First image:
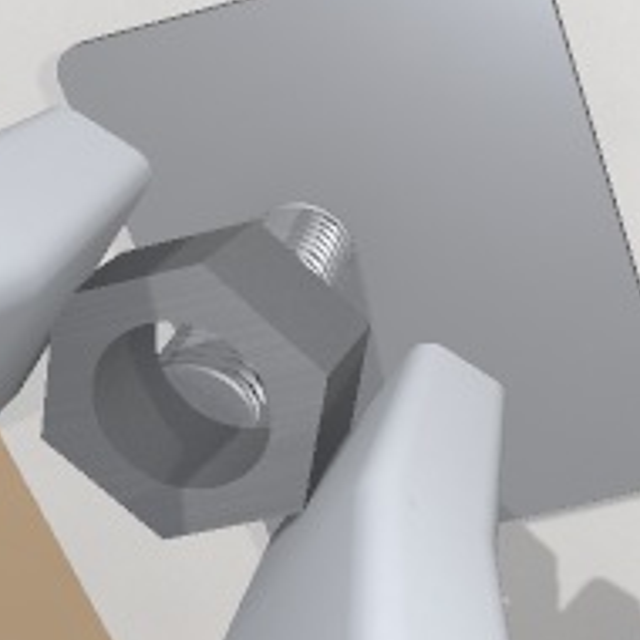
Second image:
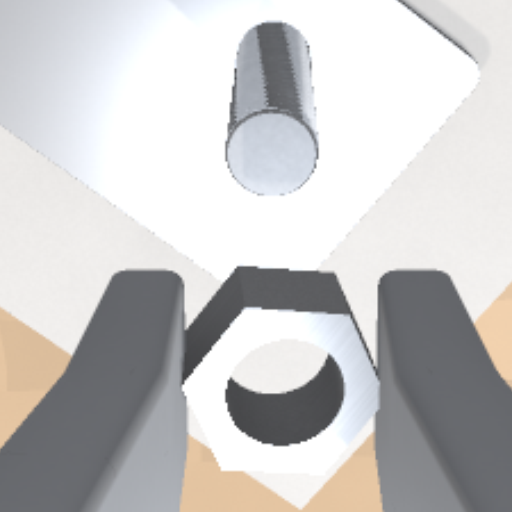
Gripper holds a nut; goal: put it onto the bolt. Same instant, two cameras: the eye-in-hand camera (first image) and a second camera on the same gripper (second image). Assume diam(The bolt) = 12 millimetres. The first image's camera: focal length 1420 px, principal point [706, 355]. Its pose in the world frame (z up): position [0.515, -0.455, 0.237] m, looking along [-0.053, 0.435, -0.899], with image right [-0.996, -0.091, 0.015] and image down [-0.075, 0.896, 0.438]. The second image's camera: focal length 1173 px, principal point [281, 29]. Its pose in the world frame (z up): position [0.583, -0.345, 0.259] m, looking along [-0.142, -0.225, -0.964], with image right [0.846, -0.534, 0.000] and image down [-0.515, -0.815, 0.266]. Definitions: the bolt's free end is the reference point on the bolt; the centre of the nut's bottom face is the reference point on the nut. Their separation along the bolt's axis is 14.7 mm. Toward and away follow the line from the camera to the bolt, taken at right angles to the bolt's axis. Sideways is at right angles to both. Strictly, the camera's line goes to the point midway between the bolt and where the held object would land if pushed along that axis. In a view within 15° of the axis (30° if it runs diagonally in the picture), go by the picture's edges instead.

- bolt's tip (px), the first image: [192, 422]
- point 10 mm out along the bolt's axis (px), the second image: [271, 187]
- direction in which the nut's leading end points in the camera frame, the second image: [-0.11, -0.25, 0.96]
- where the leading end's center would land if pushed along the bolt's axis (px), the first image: [286, 277]
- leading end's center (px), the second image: [275, 344]
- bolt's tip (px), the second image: [271, 154]
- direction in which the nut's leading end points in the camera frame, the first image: [0.08, -0.38, 0.92]
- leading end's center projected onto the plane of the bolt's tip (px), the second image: [275, 283]
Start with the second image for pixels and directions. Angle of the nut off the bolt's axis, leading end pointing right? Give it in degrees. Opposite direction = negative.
-6
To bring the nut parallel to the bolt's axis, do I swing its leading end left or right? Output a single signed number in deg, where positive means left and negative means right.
-6
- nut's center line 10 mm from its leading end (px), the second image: [285, 392]
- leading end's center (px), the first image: [237, 352]
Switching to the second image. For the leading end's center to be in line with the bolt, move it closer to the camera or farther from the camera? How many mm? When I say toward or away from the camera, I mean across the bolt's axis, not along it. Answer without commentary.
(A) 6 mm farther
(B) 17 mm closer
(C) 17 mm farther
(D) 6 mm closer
B
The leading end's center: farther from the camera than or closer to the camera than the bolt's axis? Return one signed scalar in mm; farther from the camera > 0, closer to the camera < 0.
17
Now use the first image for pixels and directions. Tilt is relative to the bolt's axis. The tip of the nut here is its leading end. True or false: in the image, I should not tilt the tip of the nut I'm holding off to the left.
False
